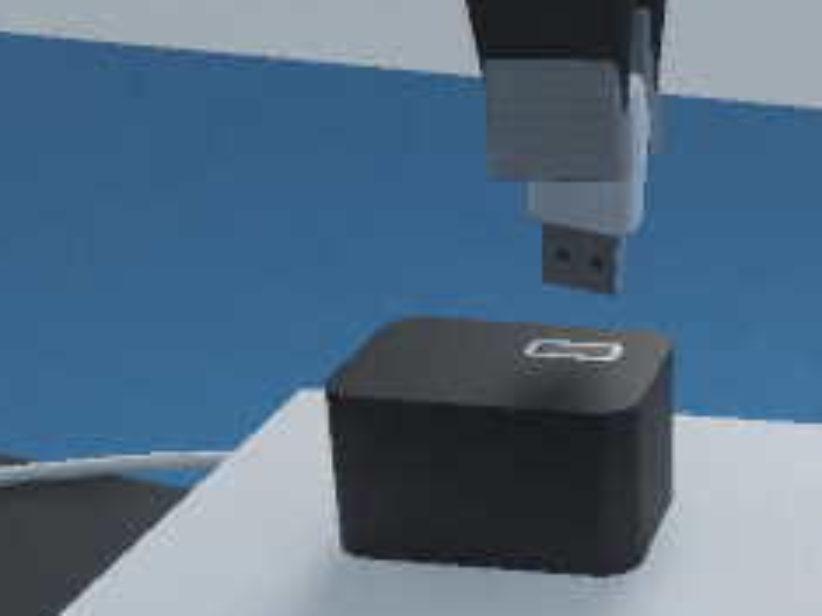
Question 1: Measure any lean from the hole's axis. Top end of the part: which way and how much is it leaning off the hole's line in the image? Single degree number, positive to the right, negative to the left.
4°

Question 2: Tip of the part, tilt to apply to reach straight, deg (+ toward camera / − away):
16°

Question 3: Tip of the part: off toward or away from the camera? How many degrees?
Away, 16°

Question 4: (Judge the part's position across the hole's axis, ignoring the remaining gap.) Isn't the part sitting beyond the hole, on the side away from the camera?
Yes

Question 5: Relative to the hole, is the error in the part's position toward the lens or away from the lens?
Away from the lens

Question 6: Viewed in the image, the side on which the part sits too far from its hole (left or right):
Right
